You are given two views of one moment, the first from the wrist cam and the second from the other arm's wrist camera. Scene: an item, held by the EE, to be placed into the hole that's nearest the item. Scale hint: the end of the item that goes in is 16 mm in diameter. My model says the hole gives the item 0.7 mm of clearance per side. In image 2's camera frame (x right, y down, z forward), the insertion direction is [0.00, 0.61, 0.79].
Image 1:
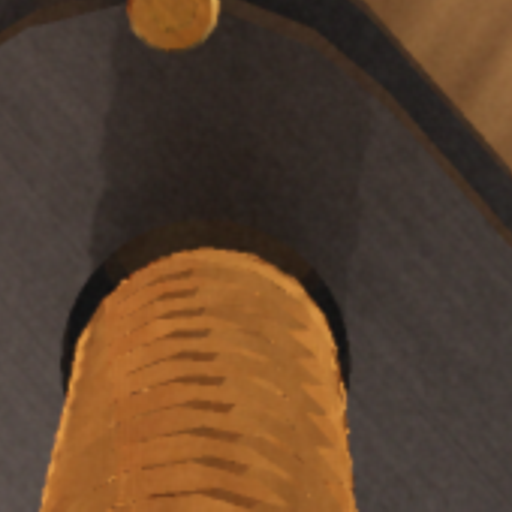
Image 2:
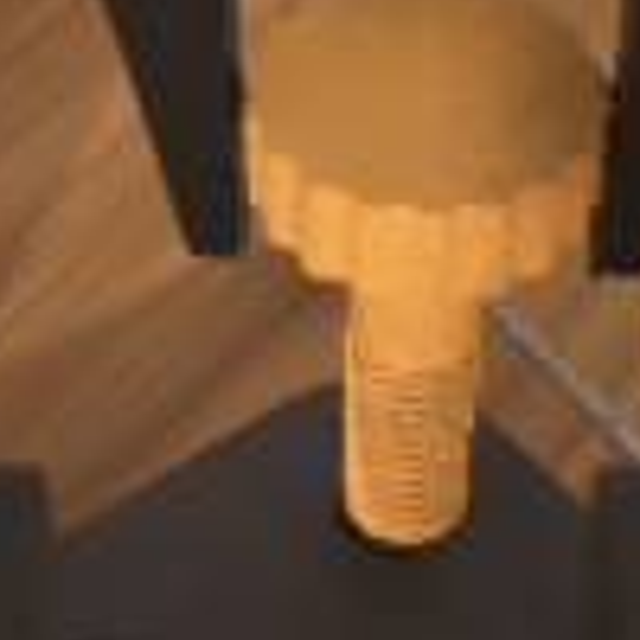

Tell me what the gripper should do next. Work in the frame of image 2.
It's lined up and straight, so guide it straight in.
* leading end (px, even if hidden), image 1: [208, 376]
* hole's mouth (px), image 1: [205, 364]
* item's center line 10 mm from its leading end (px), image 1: [203, 467]
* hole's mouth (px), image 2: [402, 504]
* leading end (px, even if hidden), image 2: [404, 496]
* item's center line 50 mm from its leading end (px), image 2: [419, 218]
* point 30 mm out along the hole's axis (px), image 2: [409, 348]
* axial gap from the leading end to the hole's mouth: 2 mm
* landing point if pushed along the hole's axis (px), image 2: [404, 504]
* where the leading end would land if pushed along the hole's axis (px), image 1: [209, 363]
